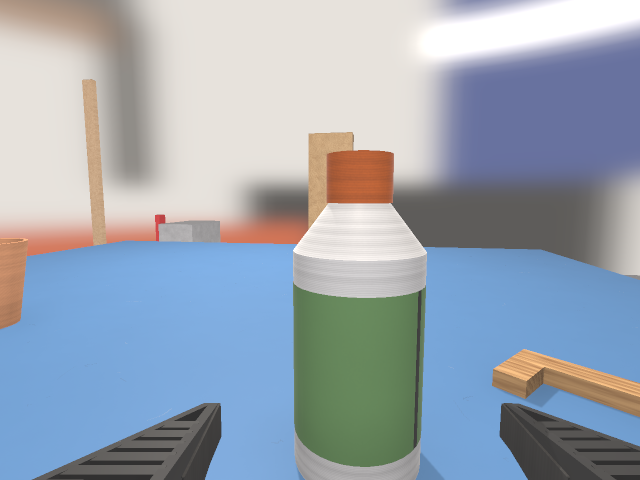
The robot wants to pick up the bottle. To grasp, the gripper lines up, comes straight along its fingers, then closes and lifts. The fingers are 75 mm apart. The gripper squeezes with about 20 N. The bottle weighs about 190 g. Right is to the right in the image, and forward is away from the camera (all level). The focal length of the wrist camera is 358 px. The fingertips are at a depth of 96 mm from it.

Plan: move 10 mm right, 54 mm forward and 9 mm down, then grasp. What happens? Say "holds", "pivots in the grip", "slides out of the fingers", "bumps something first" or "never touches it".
holds

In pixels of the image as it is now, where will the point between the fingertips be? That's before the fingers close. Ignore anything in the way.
[370, 360]

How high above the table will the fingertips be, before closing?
47 mm

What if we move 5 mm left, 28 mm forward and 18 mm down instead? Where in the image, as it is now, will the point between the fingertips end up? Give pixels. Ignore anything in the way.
[336, 419]

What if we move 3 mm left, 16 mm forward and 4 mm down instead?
[345, 401]
